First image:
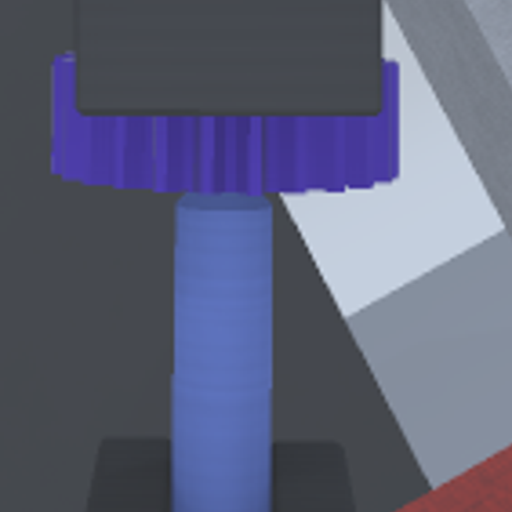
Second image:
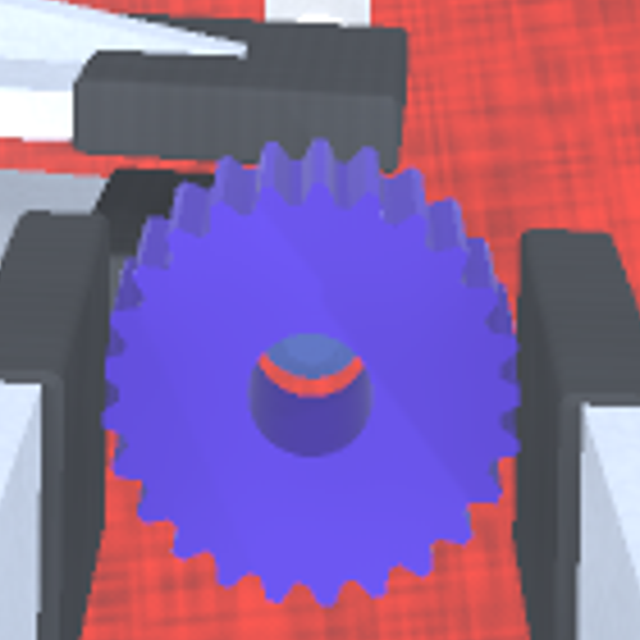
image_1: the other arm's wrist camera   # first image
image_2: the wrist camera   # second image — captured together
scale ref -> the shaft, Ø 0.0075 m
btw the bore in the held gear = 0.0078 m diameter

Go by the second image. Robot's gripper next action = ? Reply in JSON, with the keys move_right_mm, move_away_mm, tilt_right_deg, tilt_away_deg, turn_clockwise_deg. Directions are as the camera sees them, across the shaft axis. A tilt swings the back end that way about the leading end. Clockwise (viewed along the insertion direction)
{"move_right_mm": 0.0, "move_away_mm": 0.1, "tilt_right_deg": 0, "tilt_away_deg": 0, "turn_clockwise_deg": 0}

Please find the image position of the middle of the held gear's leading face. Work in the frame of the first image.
[224, 171]

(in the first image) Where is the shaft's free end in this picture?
[224, 180]

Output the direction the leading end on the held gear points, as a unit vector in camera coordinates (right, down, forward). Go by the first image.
[-0.01, 1.00, -0.09]

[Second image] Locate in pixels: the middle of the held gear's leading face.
[311, 338]

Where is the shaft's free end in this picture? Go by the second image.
[310, 334]

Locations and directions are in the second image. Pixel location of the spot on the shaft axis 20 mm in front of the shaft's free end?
[307, 477]

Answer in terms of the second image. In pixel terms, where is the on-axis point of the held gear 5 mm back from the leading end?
[310, 370]

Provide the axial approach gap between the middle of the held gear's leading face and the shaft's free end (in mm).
0.7 mm

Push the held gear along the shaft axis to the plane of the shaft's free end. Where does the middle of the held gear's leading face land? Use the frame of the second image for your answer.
[311, 334]

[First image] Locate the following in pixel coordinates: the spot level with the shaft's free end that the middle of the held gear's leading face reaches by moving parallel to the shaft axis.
[224, 180]

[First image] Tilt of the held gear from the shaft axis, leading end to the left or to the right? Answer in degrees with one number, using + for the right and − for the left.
0
